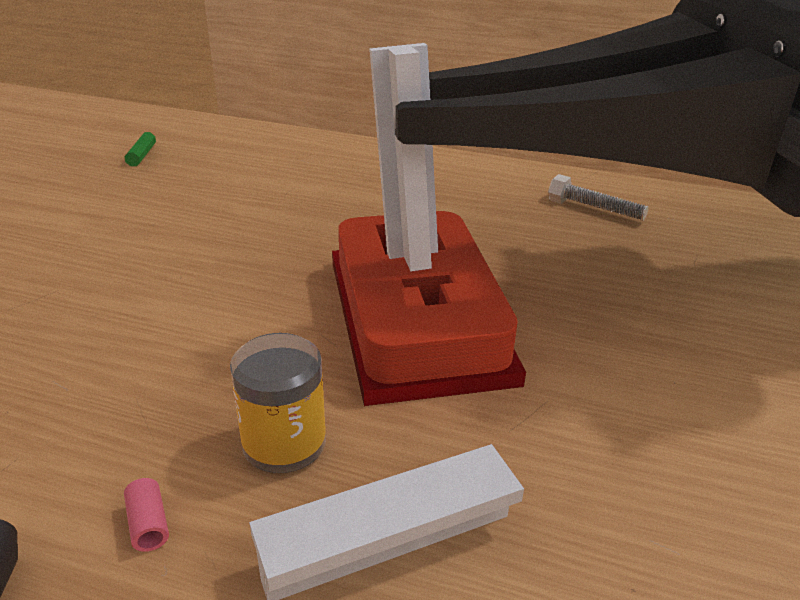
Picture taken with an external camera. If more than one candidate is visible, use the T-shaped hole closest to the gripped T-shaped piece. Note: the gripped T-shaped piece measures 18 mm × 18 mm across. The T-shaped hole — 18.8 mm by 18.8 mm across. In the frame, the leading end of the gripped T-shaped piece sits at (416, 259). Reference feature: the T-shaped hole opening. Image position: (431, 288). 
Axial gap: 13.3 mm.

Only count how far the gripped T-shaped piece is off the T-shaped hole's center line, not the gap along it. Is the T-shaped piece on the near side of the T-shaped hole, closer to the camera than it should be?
Yes
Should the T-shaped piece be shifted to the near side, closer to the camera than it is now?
No
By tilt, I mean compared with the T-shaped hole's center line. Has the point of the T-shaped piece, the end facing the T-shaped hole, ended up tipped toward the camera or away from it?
Toward the camera
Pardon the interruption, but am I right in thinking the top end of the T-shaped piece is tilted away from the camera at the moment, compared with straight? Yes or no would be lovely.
Yes
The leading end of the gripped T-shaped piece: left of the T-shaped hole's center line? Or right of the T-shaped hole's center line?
left
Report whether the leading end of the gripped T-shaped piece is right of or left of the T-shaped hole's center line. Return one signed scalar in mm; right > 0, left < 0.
-5.9
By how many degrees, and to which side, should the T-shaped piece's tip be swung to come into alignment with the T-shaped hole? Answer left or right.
6 degrees, left
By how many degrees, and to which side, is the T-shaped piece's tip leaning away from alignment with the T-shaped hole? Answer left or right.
6 degrees, right
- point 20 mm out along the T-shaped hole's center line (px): (433, 241)
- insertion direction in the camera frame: [-0.02, 0.82, 0.57]
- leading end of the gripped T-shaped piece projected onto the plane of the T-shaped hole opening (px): (414, 290)
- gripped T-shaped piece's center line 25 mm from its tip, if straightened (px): (418, 196)
